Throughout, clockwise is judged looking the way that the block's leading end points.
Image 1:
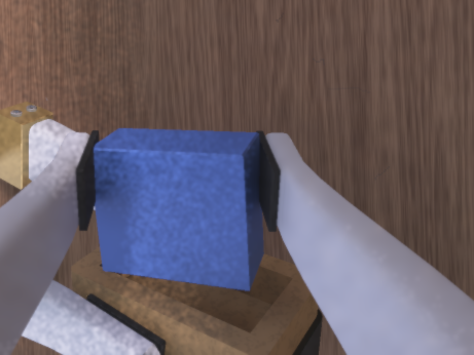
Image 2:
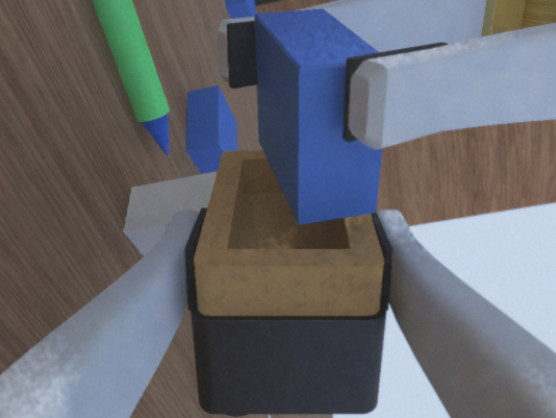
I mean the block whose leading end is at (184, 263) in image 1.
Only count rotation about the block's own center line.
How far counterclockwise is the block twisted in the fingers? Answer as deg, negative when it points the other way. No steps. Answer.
-20
